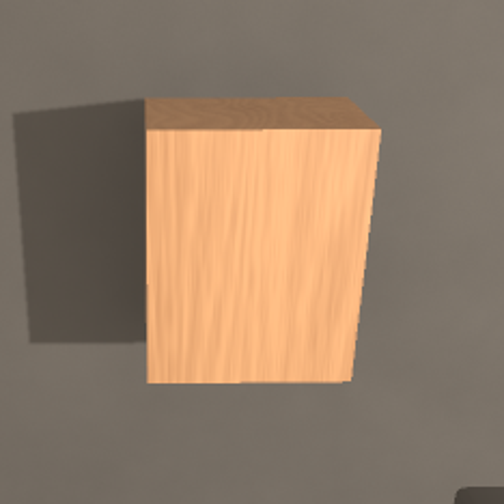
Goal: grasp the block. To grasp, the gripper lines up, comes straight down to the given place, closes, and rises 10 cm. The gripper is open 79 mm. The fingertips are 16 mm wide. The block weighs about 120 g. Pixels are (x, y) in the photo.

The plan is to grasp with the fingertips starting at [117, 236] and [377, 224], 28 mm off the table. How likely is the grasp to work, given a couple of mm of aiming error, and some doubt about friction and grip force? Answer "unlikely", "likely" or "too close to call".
likely
